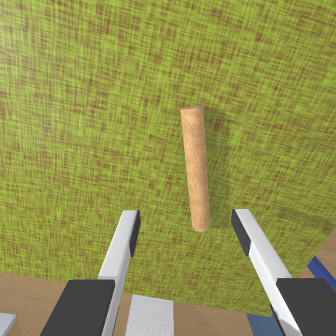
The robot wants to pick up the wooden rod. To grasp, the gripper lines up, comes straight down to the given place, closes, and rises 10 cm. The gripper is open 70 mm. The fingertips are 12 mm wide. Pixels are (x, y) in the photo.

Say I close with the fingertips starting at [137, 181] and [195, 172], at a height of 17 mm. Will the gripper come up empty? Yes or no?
Yes
